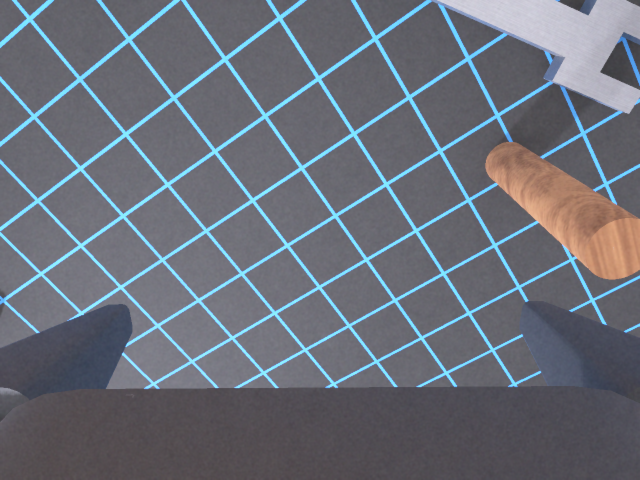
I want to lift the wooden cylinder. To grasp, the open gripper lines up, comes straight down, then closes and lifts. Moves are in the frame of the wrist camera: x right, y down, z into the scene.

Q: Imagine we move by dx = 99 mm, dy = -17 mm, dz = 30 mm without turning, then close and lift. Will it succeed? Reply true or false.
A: true

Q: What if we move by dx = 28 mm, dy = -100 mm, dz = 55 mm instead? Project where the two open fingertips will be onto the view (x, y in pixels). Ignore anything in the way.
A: (259, 35) and (534, 32)

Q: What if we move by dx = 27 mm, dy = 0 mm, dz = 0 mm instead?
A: (228, 318) and (619, 315)

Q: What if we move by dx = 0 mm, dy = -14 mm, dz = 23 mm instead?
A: (159, 262) and (490, 259)
